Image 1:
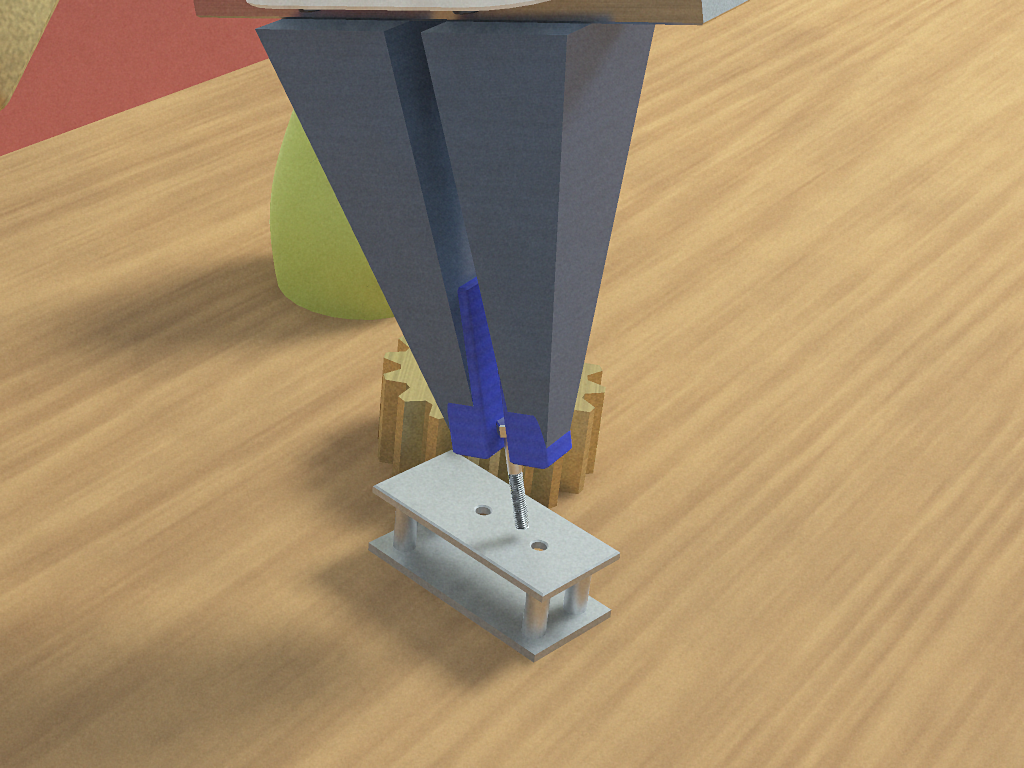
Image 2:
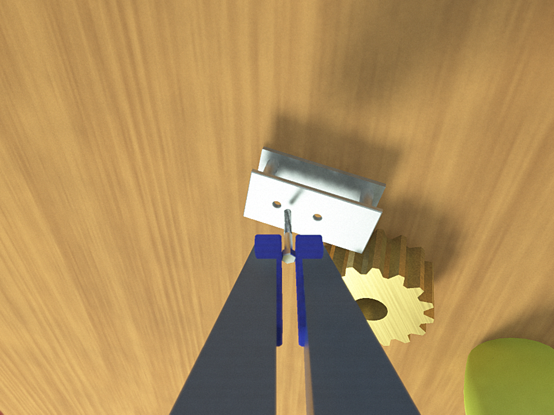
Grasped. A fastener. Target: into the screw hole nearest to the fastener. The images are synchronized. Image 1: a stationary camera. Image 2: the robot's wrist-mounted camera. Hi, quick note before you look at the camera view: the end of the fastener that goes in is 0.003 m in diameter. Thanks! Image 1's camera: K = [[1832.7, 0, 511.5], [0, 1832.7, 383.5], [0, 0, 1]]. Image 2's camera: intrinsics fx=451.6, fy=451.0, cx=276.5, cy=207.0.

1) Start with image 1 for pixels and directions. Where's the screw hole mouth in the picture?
[539, 545]

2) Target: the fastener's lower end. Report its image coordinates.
[522, 527]

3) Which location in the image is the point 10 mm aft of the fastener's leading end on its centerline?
[516, 483]

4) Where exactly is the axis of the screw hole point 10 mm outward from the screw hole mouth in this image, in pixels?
[544, 504]

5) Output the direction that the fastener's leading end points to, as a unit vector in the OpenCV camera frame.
[0.12, 0.92, 0.38]

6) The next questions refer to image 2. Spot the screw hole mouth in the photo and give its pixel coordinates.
[276, 204]

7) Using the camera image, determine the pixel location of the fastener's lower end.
[287, 211]

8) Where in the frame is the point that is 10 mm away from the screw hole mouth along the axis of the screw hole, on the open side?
[269, 222]

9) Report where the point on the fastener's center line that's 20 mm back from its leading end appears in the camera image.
[288, 249]

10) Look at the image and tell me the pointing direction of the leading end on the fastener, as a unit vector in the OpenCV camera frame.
[0.00, -0.66, 0.75]

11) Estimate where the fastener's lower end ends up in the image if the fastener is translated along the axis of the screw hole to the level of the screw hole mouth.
[288, 207]

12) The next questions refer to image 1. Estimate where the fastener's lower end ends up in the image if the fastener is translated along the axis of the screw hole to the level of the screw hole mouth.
[521, 535]

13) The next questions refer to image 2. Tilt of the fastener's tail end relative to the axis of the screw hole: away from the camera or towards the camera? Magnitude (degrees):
Towards, 4 degrees

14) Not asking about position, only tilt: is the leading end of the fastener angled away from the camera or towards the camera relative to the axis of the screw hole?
Away

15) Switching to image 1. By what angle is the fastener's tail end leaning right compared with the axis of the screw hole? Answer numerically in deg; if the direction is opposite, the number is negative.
-13

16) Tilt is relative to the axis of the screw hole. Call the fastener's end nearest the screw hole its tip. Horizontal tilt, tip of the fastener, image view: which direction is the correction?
Left
